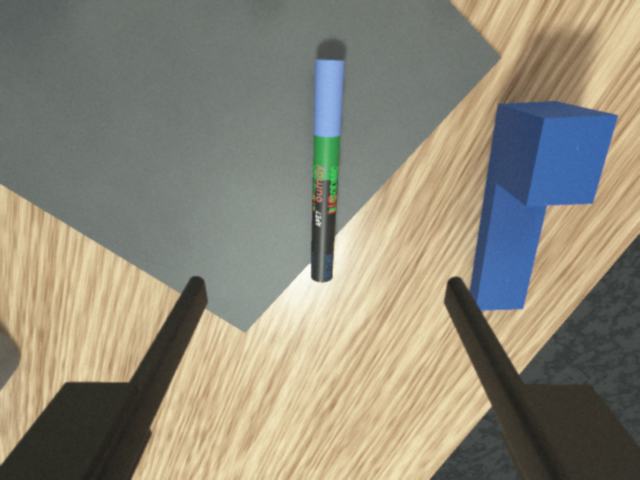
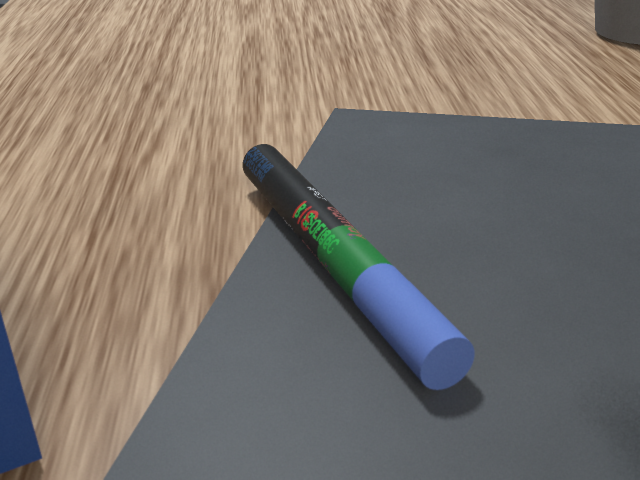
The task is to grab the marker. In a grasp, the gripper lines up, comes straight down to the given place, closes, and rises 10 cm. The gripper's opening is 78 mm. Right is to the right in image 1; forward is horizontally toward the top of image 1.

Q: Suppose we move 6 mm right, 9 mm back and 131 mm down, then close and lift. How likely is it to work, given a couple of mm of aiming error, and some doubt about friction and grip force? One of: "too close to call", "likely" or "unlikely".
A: likely

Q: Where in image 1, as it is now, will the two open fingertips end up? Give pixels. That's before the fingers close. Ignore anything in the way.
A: (273, 188) and (394, 187)

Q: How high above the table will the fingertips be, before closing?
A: 4 mm

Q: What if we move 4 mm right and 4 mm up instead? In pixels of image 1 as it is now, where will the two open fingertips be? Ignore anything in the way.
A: (217, 297) and (461, 297)

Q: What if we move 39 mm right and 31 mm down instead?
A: (325, 247) and (521, 247)

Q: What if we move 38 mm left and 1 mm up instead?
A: (93, 290) and (329, 290)

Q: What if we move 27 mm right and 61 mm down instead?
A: (299, 217) and (465, 217)

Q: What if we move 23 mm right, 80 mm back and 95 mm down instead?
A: (300, 311) and (421, 311)

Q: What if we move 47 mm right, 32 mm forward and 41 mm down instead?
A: (345, 163) and (548, 162)

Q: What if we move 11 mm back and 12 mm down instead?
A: (220, 296) and (430, 296)

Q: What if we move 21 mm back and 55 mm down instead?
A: (244, 262) and (405, 262)
